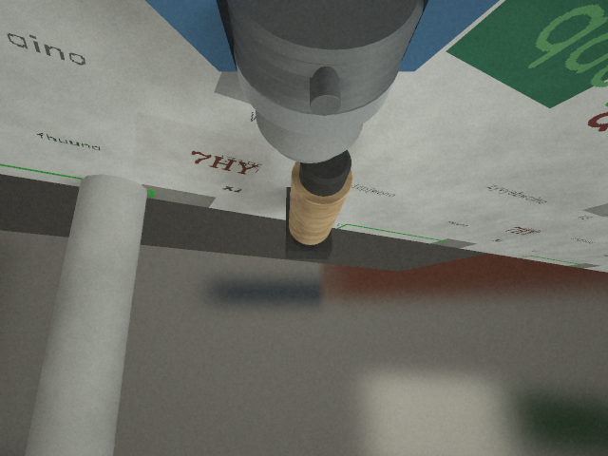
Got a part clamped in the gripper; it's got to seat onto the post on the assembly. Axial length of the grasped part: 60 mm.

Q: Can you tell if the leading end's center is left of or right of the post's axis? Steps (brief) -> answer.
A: Leading end at [308, 125], post at [326, 159]
Gap along the axis ≈ 20.7 mm
Pushed straight on, it lands at [305, 151]
Its miss has a component of 22.4 px left
Scale that way ≈ 2.1 px/mm
Offset = 22.4 / 2.1 = 10.7 mm
Answer: left
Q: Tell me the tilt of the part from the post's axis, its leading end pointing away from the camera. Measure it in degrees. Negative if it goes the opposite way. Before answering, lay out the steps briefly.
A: If it were straight, the part would be seen about 35° from end-on
It's seen about 35° from end-on
Its back end leans 35 - 35 = 0°
Answer: 0
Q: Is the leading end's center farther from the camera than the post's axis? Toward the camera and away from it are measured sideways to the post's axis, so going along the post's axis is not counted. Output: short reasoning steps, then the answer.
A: Leading end at [308, 125], post at [326, 159]
Gap along the axis ≈ 20.7 mm
Pushed straight on, it lands at [305, 151]
Its miss has a component of 3.8 px farther from the camera
Scale that way ≈ 1.86 px/mm
Offset = 3.8 / 1.86 = 2.0 mm
Answer: yes
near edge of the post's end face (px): [323, 178]
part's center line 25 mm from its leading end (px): [313, 81]
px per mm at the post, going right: 2.1
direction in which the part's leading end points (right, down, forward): [-0.05, 0.29, 0.95]
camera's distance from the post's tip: 15.8 cm
